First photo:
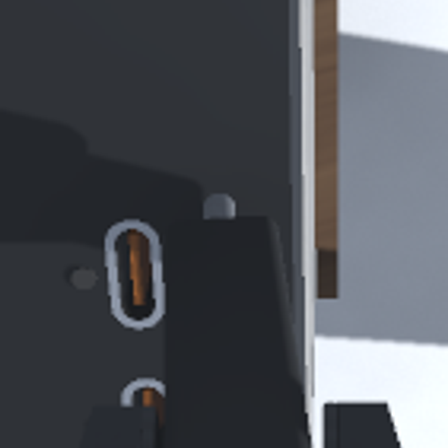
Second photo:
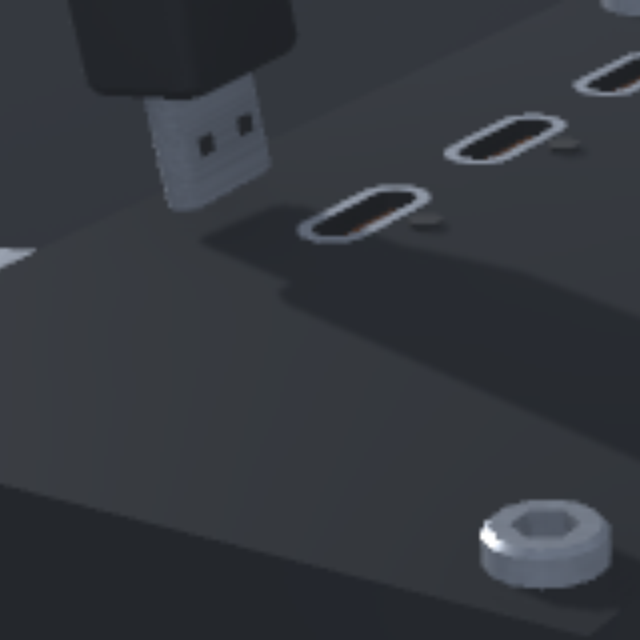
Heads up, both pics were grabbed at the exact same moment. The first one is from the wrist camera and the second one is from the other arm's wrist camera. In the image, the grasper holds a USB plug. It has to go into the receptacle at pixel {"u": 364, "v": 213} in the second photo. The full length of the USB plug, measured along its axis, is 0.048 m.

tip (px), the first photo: (220, 239)
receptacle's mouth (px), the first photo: (135, 275)
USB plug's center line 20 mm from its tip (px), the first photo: (230, 365)
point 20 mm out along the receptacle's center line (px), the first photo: (103, 414)
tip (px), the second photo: (221, 189)
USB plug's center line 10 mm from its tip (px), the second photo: (183, 16)
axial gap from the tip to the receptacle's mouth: 1.5 mm
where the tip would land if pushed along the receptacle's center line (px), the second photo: (223, 213)
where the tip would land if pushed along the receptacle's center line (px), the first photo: (221, 231)
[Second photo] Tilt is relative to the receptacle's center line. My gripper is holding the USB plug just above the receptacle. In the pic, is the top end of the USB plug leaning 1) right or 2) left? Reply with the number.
2
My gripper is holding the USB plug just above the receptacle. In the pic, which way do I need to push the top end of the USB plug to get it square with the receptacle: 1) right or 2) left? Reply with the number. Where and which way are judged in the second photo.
1
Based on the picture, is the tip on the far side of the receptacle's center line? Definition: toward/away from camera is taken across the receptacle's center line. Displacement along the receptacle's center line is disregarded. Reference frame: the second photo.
yes
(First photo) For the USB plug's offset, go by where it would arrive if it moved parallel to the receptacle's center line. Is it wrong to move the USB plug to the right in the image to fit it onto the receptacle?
Yes
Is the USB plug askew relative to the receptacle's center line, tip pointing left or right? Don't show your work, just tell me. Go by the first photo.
left
